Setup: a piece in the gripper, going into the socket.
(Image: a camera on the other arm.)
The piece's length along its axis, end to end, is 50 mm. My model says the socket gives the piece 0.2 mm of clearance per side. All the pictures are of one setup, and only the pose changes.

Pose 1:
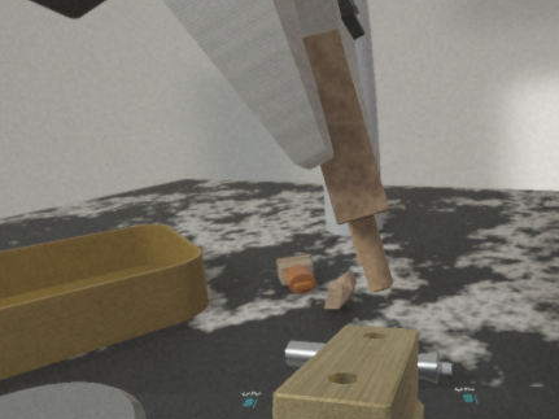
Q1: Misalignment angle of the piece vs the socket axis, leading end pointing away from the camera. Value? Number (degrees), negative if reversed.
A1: 6
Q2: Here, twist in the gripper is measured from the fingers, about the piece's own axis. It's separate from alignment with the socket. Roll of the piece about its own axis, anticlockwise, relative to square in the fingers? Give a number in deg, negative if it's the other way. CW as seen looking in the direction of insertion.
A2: 15
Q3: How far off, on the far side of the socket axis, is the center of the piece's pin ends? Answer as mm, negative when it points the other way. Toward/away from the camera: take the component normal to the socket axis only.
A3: 13.0
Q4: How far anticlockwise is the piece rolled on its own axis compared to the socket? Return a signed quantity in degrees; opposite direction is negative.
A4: 16
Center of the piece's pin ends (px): [374, 273]
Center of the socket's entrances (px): [361, 353]

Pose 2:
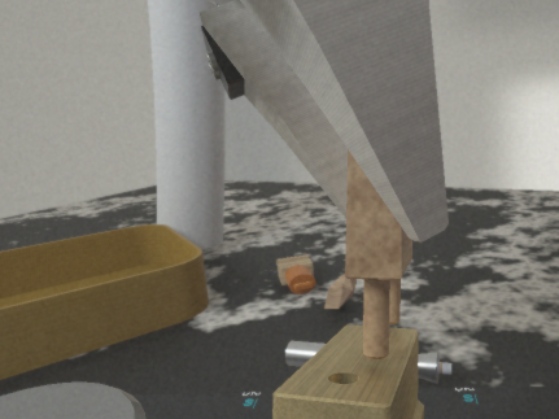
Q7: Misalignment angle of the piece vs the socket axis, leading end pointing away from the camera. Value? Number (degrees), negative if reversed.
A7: 0
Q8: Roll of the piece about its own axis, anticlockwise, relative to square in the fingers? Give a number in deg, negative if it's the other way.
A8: -23
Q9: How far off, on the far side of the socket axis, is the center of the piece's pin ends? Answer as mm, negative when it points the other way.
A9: 9.4
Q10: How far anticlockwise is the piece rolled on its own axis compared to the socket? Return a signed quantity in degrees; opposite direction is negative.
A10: 3
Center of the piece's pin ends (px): [384, 337]
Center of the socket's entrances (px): [361, 353]

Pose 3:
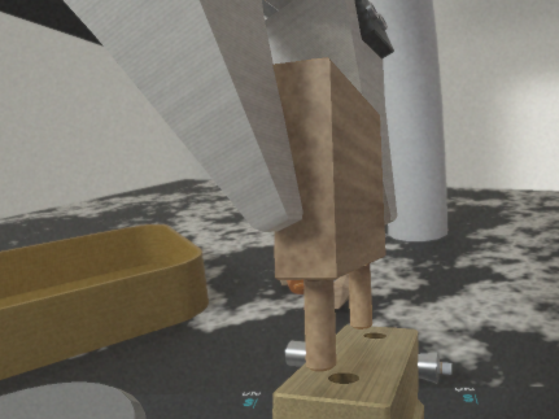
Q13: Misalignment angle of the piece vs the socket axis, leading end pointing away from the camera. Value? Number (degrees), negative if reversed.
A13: -1
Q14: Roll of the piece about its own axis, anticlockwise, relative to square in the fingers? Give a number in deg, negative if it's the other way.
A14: 9
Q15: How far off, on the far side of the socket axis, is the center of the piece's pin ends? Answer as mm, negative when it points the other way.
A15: -2.3
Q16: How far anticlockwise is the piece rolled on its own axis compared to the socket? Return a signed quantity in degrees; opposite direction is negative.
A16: -1
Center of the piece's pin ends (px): [344, 344]
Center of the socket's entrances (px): [361, 353]

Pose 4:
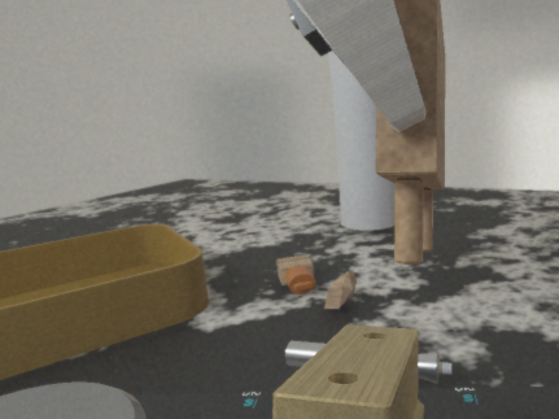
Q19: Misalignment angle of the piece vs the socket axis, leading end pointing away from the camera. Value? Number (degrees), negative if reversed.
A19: 0
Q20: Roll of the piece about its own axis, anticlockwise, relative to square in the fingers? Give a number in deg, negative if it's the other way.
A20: 0
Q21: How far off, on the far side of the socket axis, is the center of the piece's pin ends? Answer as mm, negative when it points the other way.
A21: 2.2
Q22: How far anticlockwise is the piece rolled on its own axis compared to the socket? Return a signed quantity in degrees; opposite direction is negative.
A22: 0
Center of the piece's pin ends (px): [416, 256]
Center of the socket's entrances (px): [361, 353]

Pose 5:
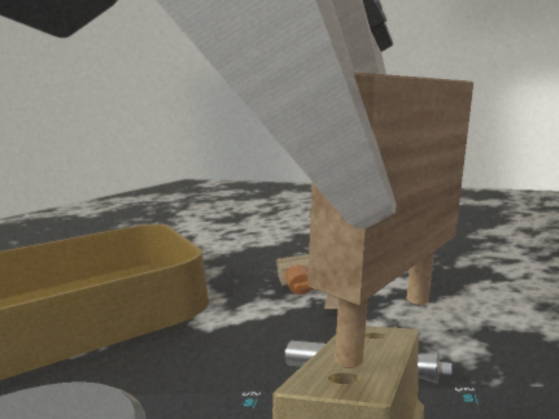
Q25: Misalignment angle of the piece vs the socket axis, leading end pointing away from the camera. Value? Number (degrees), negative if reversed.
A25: 17
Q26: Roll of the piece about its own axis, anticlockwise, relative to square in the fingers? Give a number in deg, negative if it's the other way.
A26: -18
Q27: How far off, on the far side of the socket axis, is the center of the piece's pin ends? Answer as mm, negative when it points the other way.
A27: 1.7
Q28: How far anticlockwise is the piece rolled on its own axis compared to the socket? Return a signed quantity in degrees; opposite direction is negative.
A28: -19
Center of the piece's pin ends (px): [387, 327]
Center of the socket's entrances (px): [361, 353]

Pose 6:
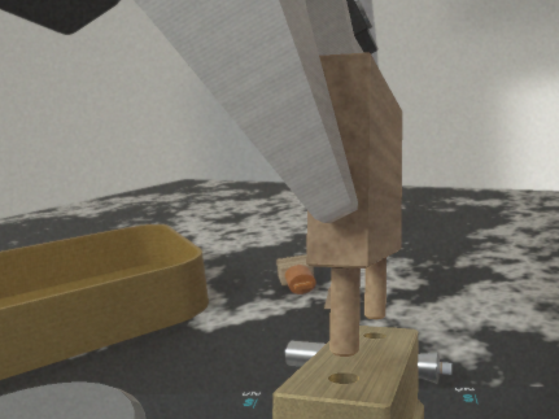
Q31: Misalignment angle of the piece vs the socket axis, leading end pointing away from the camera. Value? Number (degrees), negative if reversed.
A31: 0
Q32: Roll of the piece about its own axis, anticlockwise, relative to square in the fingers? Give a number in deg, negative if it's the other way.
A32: 0
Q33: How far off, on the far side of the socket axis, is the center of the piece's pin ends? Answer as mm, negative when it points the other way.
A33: 0.0
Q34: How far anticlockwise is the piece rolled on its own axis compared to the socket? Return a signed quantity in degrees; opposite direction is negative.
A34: 0
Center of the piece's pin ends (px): [362, 332]
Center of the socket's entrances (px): [361, 353]

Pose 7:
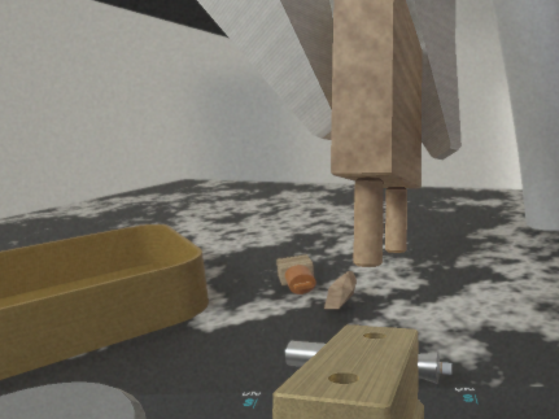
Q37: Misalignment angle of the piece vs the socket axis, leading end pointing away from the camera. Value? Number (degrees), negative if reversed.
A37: 1
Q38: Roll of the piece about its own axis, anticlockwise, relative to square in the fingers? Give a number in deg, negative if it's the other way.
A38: 28
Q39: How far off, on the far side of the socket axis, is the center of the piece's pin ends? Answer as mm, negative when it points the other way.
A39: -0.2
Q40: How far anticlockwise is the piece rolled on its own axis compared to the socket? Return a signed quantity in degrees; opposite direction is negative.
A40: -2
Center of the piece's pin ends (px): [384, 257]
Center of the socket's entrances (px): [361, 353]

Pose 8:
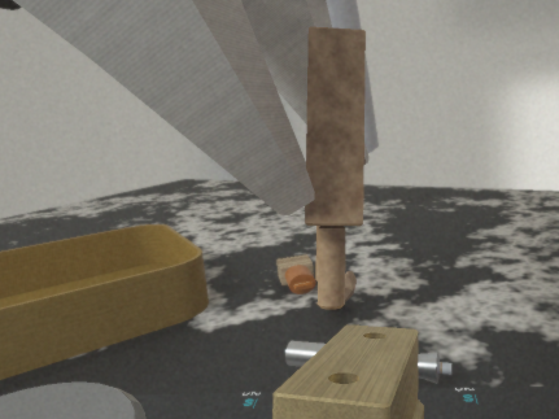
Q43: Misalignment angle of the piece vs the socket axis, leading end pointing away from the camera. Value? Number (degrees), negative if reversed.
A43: 1
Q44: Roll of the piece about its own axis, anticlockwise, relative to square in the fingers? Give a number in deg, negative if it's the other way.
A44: 18
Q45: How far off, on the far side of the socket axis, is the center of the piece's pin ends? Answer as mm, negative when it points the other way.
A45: 6.3
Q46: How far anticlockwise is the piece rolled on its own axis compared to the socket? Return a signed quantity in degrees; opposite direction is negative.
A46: 19
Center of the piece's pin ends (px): [328, 292]
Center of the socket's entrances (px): [361, 353]
